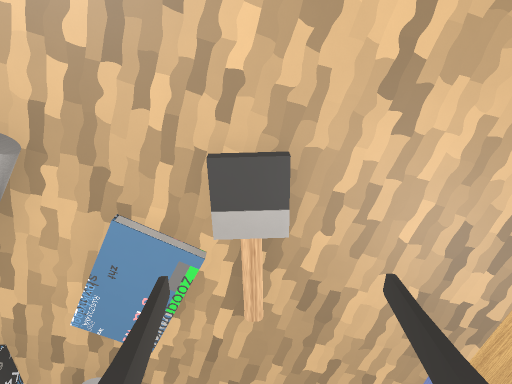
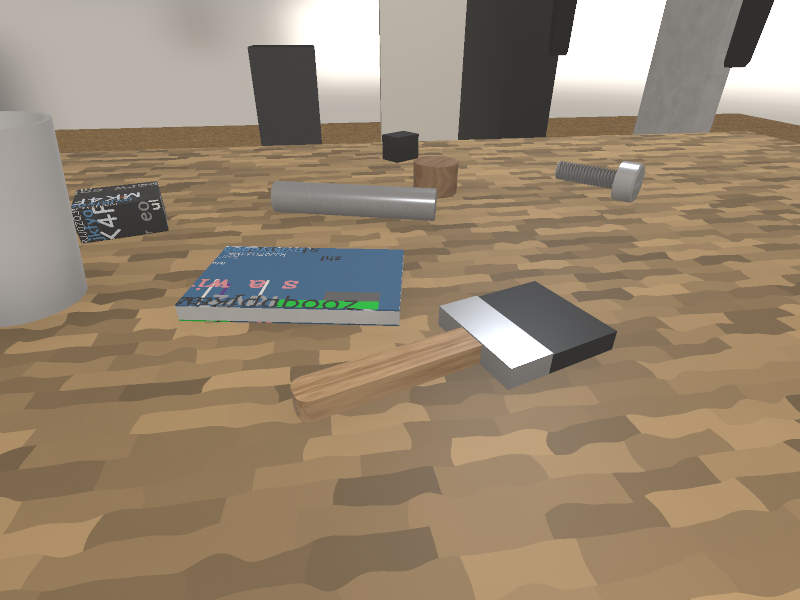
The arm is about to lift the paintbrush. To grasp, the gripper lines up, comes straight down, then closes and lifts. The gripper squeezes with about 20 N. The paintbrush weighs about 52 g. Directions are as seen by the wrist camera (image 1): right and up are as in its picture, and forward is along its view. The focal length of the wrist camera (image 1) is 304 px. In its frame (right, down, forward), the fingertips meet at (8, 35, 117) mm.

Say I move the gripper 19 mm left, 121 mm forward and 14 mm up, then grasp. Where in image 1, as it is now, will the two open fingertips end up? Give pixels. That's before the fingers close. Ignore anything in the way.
(189, 218) and (295, 217)

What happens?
The fingers miss it, and close on air.

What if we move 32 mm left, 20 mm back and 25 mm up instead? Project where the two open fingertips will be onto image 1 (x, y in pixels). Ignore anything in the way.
(48, 224) and (309, 222)

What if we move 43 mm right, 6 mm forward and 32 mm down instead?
(279, 360) and (483, 356)

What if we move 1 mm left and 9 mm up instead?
(165, 259) and (381, 257)

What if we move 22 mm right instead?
(227, 284) and (442, 281)
